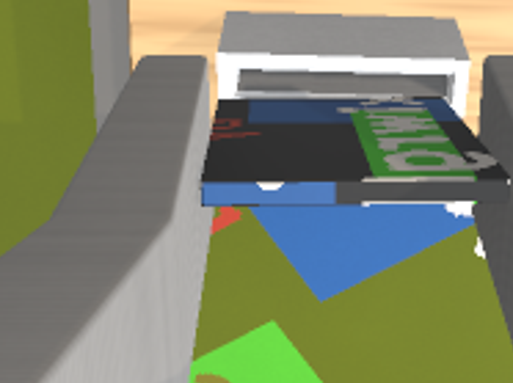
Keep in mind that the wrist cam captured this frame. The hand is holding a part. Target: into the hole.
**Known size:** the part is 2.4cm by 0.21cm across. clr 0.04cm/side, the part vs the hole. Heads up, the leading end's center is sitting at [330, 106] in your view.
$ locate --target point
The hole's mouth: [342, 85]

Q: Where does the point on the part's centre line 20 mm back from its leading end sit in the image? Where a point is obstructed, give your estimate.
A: [344, 153]
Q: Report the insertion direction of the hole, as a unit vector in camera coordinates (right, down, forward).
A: [0.01, -0.42, 0.91]
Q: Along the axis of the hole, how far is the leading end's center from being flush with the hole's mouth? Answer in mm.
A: 10.0 mm
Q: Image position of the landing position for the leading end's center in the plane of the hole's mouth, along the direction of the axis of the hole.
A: [329, 69]
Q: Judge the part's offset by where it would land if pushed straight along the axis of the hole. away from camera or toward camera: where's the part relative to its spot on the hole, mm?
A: toward camera, 2.1 mm
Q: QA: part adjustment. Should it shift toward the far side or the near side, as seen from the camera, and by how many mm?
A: Far side, 2.1 mm
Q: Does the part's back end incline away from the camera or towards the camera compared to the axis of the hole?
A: towards
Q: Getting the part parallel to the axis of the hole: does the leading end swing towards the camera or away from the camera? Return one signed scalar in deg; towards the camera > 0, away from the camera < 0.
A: 13.5
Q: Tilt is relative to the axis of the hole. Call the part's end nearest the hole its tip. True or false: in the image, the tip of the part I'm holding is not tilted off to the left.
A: False
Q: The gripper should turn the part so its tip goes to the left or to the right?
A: So the tip goes to the right.
